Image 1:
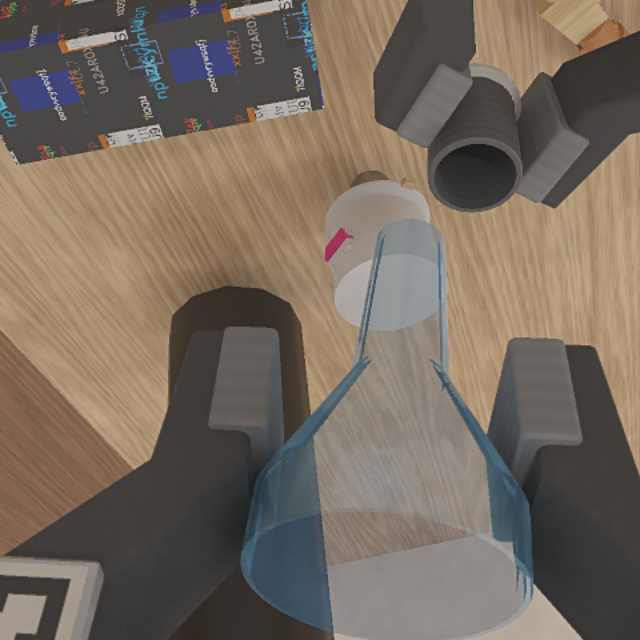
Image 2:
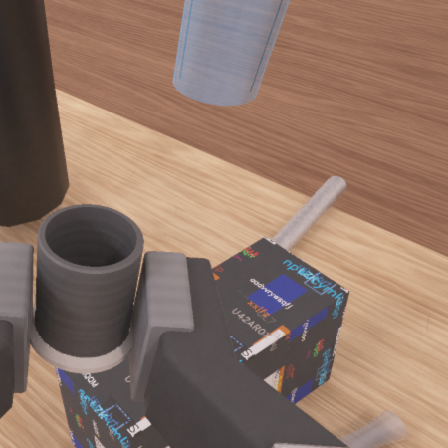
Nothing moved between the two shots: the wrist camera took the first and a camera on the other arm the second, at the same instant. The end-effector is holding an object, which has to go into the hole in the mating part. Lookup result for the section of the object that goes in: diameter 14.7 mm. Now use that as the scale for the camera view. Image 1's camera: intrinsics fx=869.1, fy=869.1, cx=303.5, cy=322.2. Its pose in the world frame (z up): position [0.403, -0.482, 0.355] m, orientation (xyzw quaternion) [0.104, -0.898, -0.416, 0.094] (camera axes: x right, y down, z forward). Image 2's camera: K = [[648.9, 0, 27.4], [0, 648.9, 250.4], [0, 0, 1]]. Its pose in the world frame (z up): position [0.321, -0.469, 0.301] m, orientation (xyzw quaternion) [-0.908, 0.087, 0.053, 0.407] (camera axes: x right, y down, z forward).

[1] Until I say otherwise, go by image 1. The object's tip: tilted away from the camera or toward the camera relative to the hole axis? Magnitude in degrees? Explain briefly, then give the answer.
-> If it were straight, the object would be seen about 42° from end-on
It's seen about 43° from end-on
Its rear end leans 43 - 42 = 1° away from the camera, so its tip points toward the camera
So: Toward, 1°
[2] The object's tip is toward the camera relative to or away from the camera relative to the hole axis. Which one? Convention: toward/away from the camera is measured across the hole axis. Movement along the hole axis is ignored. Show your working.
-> Image 1: tip at [410, 244], hole at [474, 177]
Image 2: tip at [214, 86], hole at [90, 235]
Let g be the gap along the axis, d the offset away from image 1's camera, and s the offset to the right in image 1
s ≈ -12.1 mm
In image 1 it looks 10.1 mm out along the axis: 0.61 g + 0.79 d + 0.04 s = 10.1
In image 2 it looks 15.2 mm across the axis (right is positive): -0.62 d - 0.79 s = 15.2
Solving: g = 29.1 mm, d = -9.1 mm
So: Toward
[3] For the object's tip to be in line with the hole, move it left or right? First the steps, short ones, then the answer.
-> Tip at [410, 244], hole at [474, 177]
Gap along the axis ≈ 29.5 mm
Pushed straight in, it lands at [411, 142]
Its miss has a component of 62.7 px left
Scale that way ≈ 5.18 px/mm
Offset = 62.7 / 5.18 = 12.1 mm
So: Right
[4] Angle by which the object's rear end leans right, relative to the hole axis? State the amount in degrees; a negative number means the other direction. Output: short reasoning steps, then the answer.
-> Tip at [410, 244]
50 mm back along its center line: [389, 502]
If it were straight, that would be at [408, 500]
The difference has a component of 18.5 px left
At about 7.64 px/mm, that's 18.5 / 7.64 = 2.4 mm
Its rear end leans asin(2.4 / 50) = 3° that way, so its tip points right
So: -3
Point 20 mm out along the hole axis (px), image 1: [479, 244]
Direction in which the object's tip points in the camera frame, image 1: [0.13, -0.74, 0.66]
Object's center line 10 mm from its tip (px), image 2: [231, 15]
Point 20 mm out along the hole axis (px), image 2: [100, 135]
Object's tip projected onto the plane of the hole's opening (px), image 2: [179, 243]
